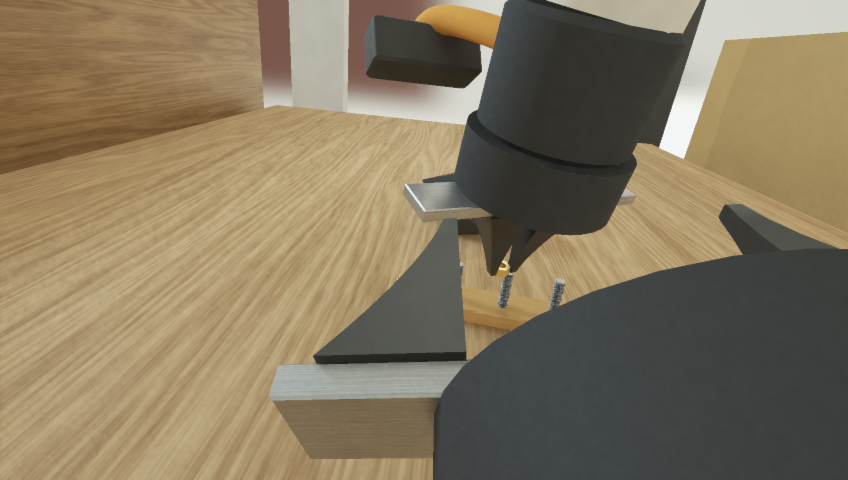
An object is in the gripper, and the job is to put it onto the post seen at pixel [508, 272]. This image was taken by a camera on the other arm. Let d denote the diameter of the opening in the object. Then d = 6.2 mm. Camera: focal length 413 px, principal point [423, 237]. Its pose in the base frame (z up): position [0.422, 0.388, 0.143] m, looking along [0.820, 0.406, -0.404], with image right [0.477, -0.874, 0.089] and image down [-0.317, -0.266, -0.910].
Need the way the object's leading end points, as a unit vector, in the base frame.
[0.07, 0.09, -0.99]
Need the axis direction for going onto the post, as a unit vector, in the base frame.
[0.00, 0.00, -1.00]
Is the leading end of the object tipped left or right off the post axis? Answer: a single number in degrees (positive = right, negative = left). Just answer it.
-4
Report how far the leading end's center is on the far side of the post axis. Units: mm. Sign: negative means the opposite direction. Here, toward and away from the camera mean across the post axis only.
-9.4
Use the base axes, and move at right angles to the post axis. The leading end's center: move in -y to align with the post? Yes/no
Yes
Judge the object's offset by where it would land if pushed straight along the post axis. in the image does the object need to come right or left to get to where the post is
right
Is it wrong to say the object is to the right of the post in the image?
Yes
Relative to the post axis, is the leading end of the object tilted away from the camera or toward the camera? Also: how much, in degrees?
Away, 5 degrees
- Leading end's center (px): [498, 272]
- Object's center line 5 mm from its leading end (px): [500, 265]
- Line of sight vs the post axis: 63 degrees
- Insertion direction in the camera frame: [-0.09, 0.91, 0.40]
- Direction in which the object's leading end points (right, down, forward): [-0.14, 0.86, 0.49]
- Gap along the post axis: 3.3 mm
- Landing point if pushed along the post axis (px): [497, 277]
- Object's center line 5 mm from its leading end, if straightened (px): [500, 264]
